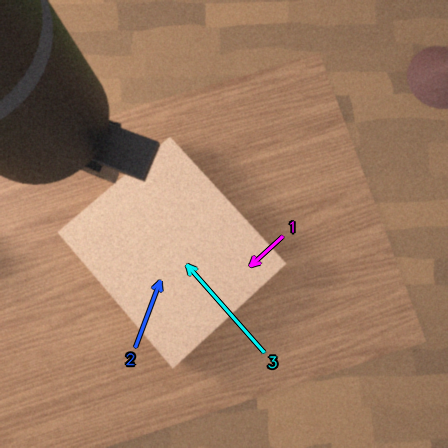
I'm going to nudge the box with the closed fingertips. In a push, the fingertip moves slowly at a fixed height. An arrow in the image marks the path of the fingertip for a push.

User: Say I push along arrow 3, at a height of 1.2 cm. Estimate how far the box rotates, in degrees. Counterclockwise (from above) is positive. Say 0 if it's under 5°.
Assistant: 0
